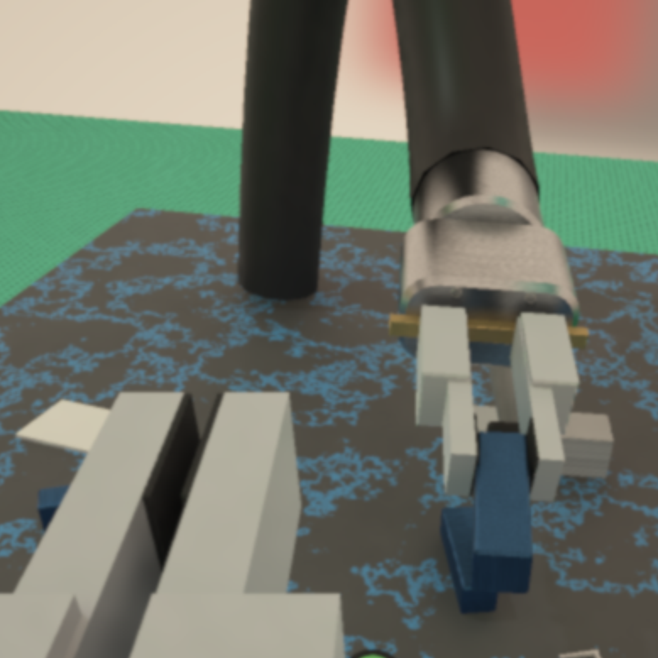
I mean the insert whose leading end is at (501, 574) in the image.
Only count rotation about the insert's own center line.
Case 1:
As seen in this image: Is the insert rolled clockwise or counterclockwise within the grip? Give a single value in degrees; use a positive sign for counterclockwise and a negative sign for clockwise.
4
